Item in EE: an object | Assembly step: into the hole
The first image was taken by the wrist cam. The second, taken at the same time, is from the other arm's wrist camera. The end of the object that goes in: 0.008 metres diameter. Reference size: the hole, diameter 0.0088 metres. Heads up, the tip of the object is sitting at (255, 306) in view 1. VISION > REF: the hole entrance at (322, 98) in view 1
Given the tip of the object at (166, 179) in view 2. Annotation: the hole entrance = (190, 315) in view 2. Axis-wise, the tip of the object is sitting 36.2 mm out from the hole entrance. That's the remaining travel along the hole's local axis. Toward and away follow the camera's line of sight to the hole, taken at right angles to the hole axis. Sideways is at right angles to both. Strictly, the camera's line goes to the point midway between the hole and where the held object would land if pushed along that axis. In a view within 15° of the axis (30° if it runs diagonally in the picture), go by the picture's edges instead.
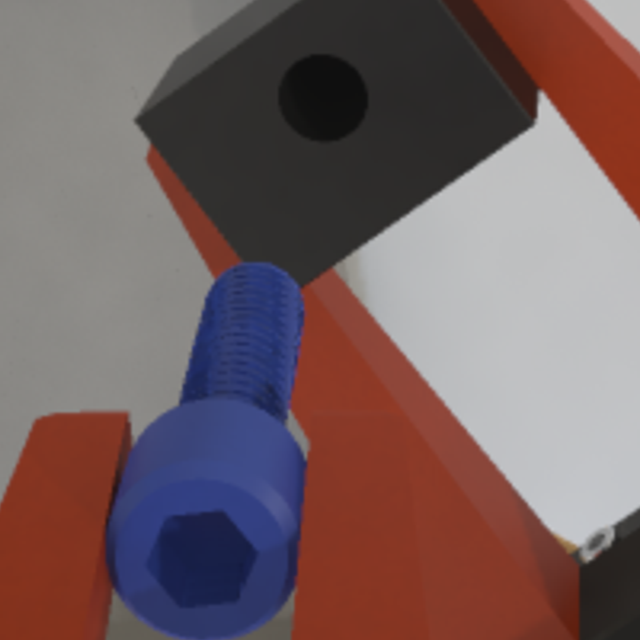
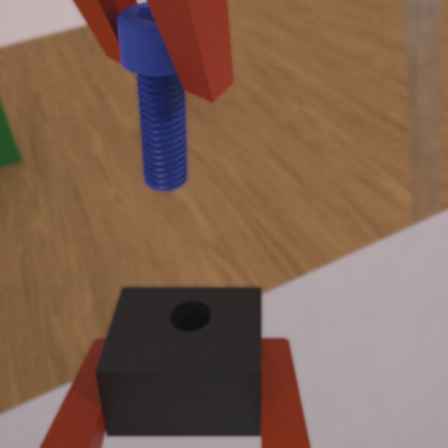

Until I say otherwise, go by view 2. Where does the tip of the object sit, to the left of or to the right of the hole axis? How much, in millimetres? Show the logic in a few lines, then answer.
Tip at (166, 179), hole at (190, 315)
Gap along the axis ≈ 36.2 mm
Pushed straight in, it lands at (178, 326)
Its miss has a component of 12.6 px left
Scale that way ≈ 4.82 px/mm
Offset = 12.6 / 4.82 = 2.6 mm
Answer: left, 2.6 mm
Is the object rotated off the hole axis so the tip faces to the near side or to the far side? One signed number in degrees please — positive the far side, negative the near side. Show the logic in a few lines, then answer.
If it were straight, the object would be seen about 58° from end-on
It's seen about 53° from end-on
Its rear end leans 58 - 53 = 5° to the near side, so its tip points to the far side
Answer: 5
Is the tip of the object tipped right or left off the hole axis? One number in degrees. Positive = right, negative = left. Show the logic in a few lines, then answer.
Tip at (166, 179)
20 mm back along its center line: (161, 81)
If it were straight, that would be at (157, 77)
The difference has a component of 3.5 px right
At about 6.11 px/mm, that's 3.5 / 6.11 = 0.6 mm
Its rear end leans asin(0.6 / 20) = 2° that way, so its tip points left
Answer: -2
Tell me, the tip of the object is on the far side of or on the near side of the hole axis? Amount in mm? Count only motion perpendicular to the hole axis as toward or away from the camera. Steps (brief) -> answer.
View 2: tip at (166, 179), hole at (190, 315)
View 1: tip at (255, 306), hole at (322, 98)
Let g be the gap along the axis, d the offset away from view 2's camera, and s the offset to the right in view 2
s ≈ -2.6 mm
In view 2 it looks 23.9 mm out along the axis: 0.71 g + 0.7 d + 0.01 s = 23.9
In view 1 it looks 1.5 mm across the axis (right is positive): -0.94 d + 0.34 s = 1.5
Solving: g = 36.2 mm, d = -2.5 mm
Answer: near side, 2.5 mm
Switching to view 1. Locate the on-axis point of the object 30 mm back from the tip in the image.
(205, 540)
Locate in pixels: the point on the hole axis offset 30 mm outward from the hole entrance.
(267, 228)
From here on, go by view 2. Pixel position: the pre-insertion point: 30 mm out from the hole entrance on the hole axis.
(182, 198)
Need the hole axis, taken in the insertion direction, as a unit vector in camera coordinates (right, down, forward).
[0.00, 0.90, 0.43]
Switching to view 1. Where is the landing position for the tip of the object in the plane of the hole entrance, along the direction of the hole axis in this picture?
(324, 134)
